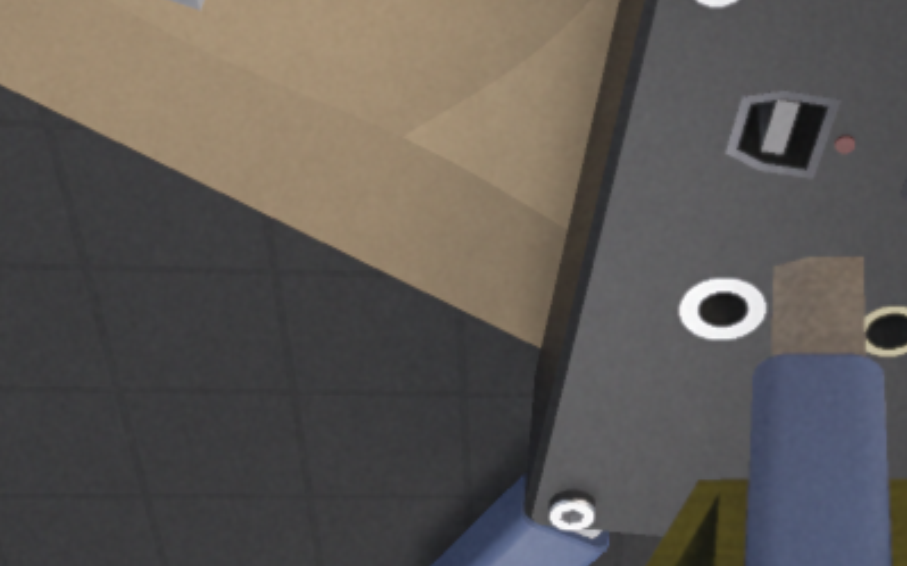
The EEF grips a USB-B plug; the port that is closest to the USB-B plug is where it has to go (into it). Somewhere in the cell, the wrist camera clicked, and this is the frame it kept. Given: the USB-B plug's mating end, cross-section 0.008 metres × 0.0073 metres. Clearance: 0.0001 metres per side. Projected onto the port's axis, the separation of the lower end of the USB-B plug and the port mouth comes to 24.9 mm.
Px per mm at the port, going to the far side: 8.0

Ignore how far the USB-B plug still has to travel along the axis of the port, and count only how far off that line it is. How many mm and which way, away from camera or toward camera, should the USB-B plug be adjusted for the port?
3.1 mm away from the camera.

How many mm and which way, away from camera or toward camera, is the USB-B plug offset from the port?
3.1 mm toward the camera.
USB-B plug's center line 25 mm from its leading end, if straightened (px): (850, 535)
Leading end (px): (818, 286)

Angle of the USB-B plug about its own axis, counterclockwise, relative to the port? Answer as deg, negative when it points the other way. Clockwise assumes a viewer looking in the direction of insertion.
16
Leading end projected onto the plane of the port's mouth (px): (795, 105)
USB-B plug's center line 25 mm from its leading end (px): (818, 558)

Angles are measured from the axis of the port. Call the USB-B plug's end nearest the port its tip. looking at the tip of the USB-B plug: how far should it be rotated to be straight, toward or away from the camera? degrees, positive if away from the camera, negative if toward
+6°
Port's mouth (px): (780, 132)

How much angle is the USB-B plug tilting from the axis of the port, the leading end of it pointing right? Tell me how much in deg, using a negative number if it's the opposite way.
6

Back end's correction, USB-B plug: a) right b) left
a
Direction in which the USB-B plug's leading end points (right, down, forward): [0.00, -0.71, 0.70]
